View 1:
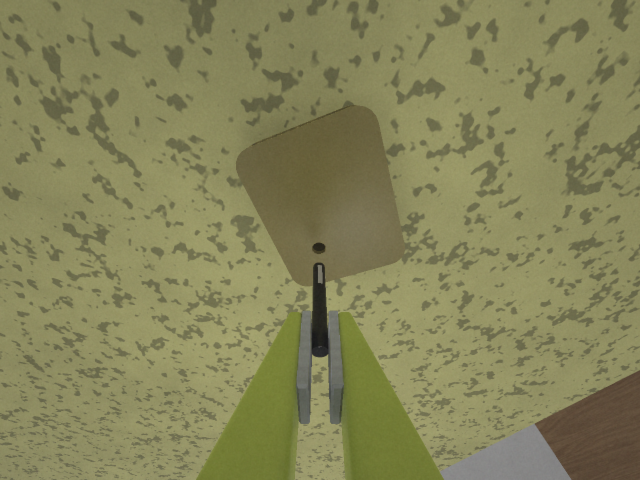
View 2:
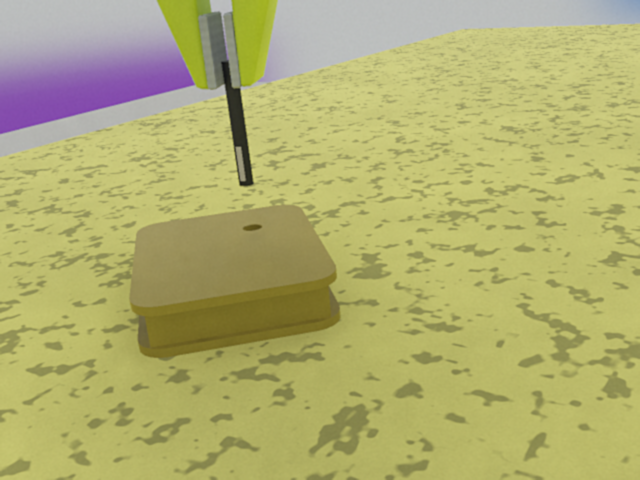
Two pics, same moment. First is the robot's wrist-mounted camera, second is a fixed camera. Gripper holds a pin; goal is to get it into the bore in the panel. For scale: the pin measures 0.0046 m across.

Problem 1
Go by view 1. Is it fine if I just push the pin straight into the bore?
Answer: Yes. It's lined up and straight, so push it straight in.
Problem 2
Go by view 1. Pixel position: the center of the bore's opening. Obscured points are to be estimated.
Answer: (319, 248)
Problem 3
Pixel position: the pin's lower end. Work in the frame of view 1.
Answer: (318, 267)
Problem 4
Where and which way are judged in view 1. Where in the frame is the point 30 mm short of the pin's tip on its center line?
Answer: (319, 329)
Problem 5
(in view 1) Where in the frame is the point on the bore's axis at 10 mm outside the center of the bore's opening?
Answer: (318, 261)
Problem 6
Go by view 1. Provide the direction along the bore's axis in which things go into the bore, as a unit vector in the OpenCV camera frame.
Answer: [0.00, -0.50, 0.87]
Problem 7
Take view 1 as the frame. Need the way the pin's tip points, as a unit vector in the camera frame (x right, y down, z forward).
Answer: [-0.01, -0.50, 0.87]
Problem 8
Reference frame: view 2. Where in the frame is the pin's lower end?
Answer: (246, 184)
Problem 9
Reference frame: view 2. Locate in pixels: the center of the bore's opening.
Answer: (252, 227)
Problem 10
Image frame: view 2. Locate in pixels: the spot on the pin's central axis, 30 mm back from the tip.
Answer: (232, 85)
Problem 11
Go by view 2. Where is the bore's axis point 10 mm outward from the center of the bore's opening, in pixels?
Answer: (248, 196)
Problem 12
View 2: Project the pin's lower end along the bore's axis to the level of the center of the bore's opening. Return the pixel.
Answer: (252, 227)
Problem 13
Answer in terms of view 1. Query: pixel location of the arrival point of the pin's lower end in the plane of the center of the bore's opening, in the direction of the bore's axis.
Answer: (319, 248)
